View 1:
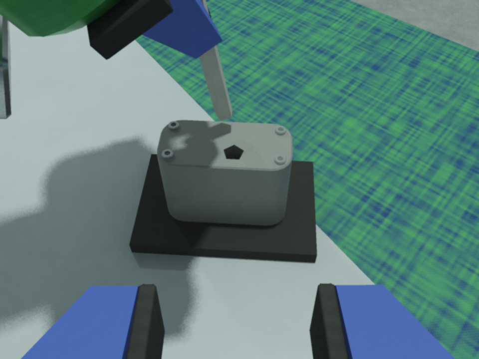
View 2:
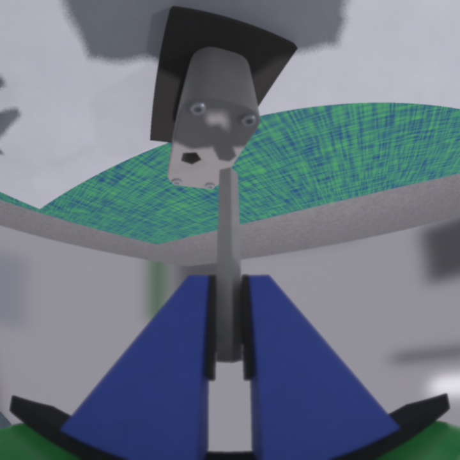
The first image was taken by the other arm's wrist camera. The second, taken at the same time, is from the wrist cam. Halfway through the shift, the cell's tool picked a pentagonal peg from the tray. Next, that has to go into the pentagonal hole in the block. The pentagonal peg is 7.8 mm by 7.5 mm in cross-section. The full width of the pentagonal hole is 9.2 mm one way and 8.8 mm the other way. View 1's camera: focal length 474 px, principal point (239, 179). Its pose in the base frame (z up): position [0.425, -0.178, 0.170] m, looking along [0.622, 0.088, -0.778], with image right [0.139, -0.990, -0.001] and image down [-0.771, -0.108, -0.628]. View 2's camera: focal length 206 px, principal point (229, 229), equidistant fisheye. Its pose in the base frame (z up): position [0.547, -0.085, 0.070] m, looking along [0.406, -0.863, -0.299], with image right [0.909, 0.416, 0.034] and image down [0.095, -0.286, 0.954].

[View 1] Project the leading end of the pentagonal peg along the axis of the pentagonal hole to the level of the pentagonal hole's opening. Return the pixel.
(225, 128)
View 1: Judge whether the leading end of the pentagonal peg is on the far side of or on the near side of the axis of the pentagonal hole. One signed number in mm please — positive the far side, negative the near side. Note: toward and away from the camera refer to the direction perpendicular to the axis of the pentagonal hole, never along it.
15.4
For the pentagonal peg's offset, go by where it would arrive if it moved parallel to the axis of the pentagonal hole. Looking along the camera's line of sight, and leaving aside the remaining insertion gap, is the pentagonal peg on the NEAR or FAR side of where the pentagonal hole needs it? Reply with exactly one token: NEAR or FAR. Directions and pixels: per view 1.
FAR
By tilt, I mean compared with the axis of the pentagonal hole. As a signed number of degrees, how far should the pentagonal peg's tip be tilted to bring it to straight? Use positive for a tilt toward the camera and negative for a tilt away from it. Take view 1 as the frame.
+4°
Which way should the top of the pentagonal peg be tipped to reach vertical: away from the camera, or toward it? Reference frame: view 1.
away
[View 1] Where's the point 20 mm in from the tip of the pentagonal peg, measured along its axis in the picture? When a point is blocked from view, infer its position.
(216, 81)
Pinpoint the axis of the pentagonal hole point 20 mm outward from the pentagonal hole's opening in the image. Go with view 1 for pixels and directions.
(232, 119)
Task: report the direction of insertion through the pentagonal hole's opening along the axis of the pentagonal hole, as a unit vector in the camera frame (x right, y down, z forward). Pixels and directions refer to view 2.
[-0.03, -0.95, 0.30]
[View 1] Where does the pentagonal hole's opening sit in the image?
(233, 152)
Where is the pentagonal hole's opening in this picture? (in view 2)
(190, 158)
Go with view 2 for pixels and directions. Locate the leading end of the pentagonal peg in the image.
(227, 173)
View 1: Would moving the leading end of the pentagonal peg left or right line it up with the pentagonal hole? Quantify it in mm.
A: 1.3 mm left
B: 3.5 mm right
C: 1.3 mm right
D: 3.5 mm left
B
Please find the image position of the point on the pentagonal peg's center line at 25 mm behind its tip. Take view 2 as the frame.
(227, 227)
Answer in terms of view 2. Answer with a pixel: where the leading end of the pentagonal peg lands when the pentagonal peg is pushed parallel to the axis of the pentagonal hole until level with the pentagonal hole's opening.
(227, 157)
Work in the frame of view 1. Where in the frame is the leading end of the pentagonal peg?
(224, 114)
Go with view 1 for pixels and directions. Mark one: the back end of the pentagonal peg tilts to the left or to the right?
left
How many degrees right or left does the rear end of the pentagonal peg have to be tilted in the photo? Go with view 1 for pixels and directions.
9° right.
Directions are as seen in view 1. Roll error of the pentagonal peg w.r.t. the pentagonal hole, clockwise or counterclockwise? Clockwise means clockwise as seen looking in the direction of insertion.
Counterclockwise
